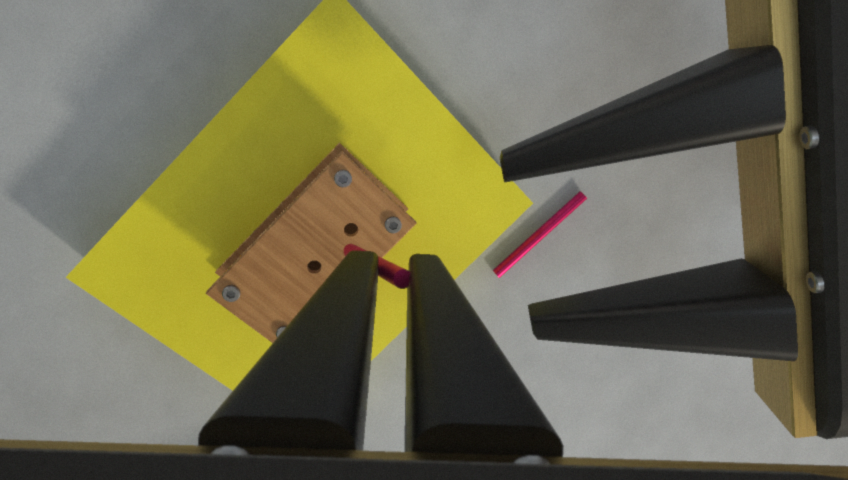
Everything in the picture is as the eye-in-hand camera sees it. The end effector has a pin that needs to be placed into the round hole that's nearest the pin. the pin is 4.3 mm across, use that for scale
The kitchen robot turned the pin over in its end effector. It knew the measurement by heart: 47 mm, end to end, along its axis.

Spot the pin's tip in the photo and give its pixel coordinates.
[350, 250]
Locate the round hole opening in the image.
[351, 229]
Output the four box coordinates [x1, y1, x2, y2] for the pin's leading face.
[343, 243, 357, 258]
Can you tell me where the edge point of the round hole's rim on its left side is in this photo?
[343, 231]
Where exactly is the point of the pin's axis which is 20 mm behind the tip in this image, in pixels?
[368, 260]
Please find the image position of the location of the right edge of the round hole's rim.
[358, 228]
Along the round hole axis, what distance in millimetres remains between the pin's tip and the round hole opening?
11 mm
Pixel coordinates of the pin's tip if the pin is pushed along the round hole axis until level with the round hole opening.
[348, 238]
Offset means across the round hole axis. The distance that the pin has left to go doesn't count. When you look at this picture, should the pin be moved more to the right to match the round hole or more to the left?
right
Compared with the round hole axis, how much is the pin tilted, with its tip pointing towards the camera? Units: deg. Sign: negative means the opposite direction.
-10
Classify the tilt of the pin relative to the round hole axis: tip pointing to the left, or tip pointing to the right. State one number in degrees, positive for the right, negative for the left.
-12
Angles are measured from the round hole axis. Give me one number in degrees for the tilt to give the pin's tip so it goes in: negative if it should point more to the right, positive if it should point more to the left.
-12°
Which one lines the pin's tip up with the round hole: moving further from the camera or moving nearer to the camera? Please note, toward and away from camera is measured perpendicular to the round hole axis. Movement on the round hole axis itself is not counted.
nearer
